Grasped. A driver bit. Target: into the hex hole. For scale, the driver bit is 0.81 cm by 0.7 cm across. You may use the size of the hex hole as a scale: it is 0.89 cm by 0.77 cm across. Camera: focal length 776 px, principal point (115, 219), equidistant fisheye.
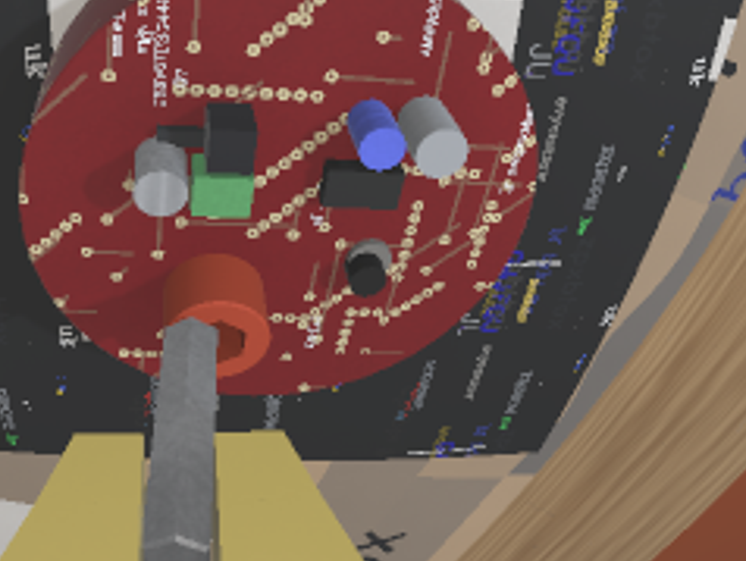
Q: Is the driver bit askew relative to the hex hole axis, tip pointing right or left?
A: right

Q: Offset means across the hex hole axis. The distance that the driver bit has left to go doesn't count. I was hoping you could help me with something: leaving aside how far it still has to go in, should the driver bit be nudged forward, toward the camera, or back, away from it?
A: back

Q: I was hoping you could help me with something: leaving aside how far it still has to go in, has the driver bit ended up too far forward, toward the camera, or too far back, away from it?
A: forward

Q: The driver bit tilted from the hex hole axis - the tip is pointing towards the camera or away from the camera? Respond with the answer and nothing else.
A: away

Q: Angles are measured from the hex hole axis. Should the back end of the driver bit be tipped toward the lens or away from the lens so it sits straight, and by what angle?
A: Away from the lens, 6°

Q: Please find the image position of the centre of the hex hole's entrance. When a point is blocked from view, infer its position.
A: (217, 343)

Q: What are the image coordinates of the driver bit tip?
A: (191, 338)

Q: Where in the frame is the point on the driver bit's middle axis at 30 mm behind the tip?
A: (178, 513)

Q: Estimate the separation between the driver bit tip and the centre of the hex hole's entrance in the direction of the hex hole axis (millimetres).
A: 2 mm

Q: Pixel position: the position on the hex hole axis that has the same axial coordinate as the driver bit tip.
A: (218, 353)

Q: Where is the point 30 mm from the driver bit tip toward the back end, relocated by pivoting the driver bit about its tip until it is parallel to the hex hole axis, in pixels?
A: (198, 528)

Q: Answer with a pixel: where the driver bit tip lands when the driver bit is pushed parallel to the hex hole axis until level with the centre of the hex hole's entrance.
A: (190, 327)
